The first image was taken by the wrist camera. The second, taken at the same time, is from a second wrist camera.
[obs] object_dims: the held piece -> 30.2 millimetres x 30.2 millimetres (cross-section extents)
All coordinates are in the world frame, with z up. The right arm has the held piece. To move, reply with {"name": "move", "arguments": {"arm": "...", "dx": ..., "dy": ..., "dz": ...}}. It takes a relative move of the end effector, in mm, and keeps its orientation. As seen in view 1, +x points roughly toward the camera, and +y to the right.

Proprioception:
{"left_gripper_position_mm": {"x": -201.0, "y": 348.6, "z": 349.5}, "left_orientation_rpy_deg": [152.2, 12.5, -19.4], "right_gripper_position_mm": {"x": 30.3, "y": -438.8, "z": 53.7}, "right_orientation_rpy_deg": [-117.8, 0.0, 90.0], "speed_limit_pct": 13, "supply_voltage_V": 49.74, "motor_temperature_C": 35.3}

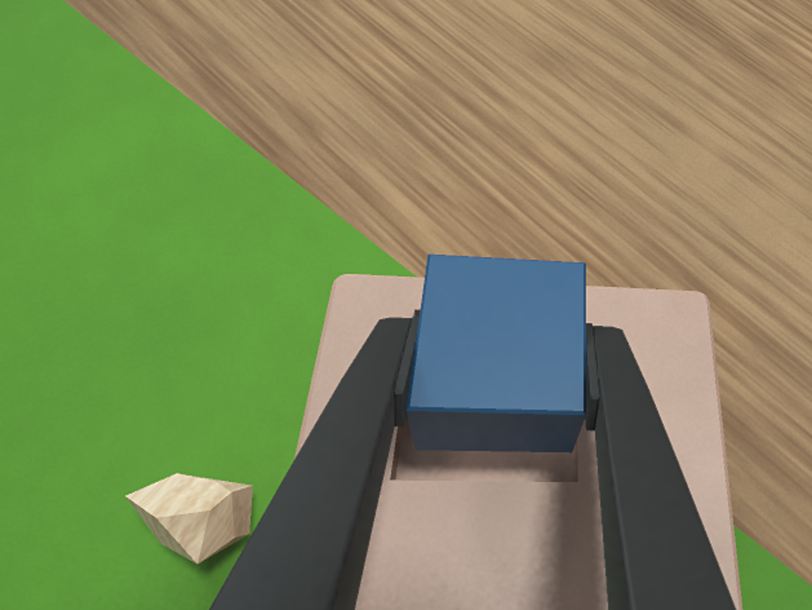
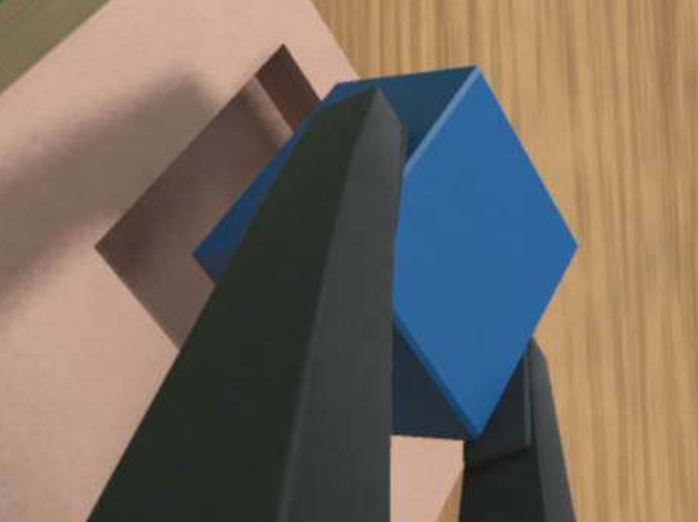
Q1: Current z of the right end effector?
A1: 53.7
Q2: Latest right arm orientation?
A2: [-117.8, 0.0, 90.0]
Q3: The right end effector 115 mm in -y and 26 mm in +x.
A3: {"name": "move", "arguments": {"arm": "right", "dx": 26.0, "dy": -115.0, "dz": 0.0}}
